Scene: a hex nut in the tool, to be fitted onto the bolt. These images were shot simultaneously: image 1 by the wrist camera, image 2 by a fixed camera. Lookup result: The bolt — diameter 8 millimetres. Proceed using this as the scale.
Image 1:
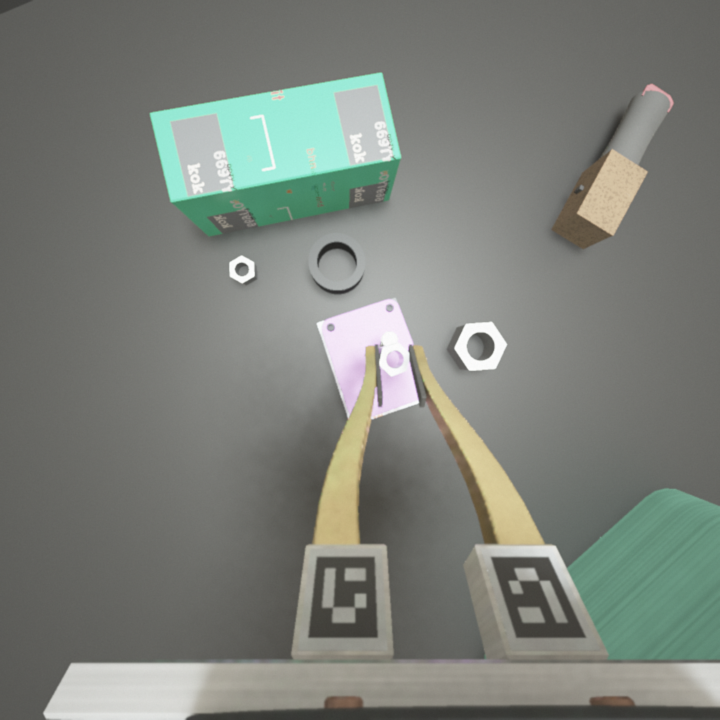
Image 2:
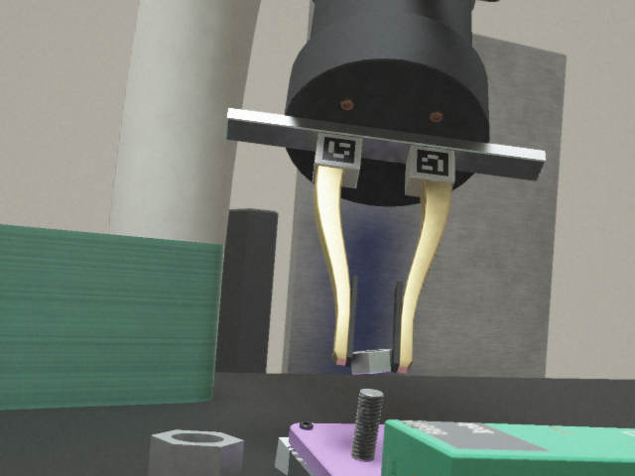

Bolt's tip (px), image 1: (389, 339)
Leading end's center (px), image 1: (390, 358)
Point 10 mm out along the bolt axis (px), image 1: (392, 333)
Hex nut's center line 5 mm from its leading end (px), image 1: (393, 359)
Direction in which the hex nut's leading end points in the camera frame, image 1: [-0.21, -0.04, 0.98]
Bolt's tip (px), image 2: (371, 392)
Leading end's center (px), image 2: (372, 372)
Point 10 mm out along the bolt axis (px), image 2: (376, 361)
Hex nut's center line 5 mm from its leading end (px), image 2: (371, 356)
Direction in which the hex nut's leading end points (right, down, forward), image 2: [0.08, 0.99, -0.07]
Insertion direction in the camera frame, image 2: [-0.13, 0.98, 0.13]
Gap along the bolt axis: 3.9 mm
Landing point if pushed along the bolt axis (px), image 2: (371, 383)
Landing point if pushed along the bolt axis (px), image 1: (389, 360)
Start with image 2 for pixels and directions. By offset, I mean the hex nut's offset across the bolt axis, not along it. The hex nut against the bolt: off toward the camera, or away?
away
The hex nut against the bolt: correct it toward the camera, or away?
toward the camera
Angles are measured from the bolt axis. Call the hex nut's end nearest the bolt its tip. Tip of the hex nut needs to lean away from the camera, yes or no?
Yes
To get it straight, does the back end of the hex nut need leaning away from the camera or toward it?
Toward the camera
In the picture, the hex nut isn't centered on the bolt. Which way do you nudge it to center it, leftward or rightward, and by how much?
Rightward, 0.6 mm
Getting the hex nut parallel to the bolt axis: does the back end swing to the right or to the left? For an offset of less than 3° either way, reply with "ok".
Right
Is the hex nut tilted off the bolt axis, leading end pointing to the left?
No
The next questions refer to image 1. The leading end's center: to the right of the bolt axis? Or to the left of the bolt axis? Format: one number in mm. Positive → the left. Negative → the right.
+0.5
